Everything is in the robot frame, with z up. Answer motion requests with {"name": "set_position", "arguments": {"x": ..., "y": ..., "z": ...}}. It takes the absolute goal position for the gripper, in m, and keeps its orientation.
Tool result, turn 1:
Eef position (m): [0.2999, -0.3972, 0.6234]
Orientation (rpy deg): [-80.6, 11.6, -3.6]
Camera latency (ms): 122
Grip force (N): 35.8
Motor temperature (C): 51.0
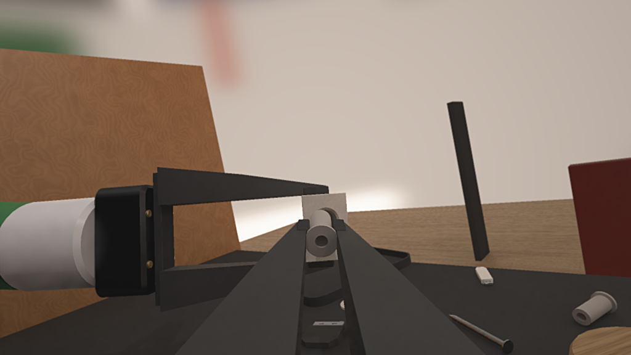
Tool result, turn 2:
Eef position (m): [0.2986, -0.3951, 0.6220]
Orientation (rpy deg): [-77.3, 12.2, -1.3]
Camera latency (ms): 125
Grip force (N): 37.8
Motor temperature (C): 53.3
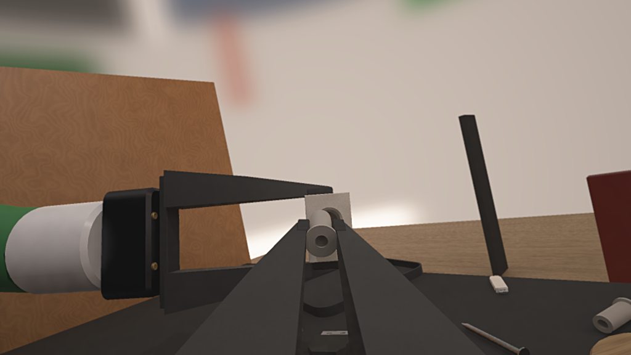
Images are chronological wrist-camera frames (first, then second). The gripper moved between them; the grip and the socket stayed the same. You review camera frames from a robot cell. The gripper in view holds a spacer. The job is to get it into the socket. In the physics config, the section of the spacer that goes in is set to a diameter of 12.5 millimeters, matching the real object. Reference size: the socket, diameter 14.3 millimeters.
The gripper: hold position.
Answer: {"name": "set_position", "arguments": {"x": 0.2986, "y": -0.3951, "z": 0.6220}}
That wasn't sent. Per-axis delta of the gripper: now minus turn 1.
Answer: [-0.0013, 0.0021, -0.0014]
